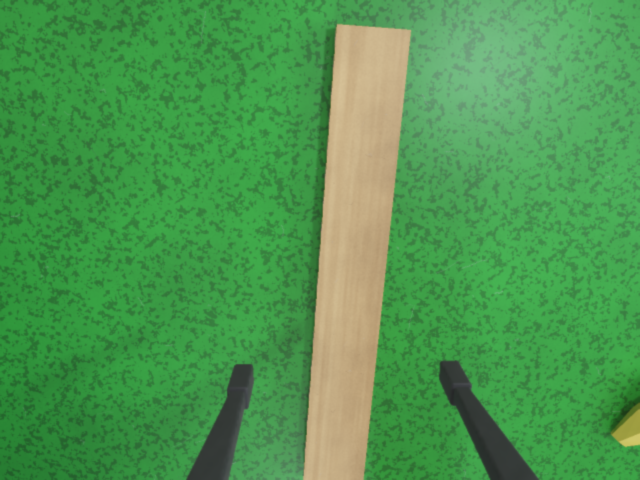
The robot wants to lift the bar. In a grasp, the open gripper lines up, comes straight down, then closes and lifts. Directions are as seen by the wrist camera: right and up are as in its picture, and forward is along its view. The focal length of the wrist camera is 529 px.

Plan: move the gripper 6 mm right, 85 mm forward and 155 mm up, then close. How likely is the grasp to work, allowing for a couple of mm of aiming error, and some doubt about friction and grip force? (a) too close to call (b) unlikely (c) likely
a
